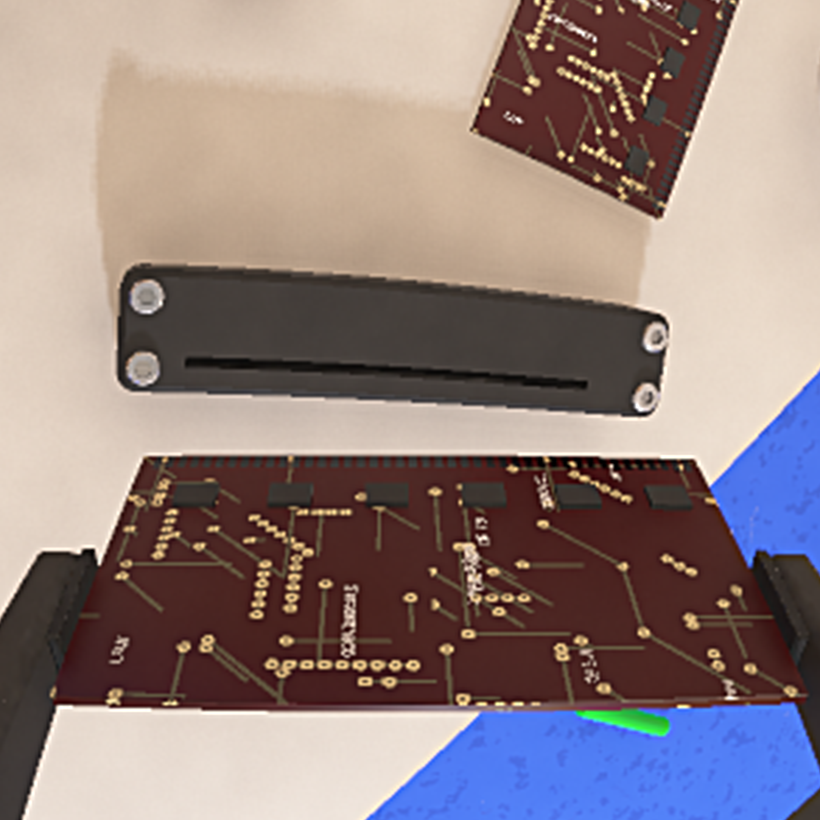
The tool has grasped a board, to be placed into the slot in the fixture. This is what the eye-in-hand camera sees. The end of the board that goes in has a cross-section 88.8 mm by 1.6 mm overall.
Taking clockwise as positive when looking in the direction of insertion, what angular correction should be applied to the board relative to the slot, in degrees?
8°
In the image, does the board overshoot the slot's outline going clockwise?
No.
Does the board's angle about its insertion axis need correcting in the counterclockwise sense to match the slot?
No.
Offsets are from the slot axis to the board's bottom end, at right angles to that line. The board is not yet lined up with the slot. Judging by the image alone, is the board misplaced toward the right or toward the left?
Toward the left
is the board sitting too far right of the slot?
no
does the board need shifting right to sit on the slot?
yes
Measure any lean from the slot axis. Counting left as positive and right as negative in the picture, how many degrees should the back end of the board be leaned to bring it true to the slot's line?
-14°
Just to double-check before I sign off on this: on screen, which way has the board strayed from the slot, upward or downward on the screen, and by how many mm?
Downward, 4 mm
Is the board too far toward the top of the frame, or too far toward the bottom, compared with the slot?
Too far toward the bottom
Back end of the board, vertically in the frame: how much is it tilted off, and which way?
15°, down
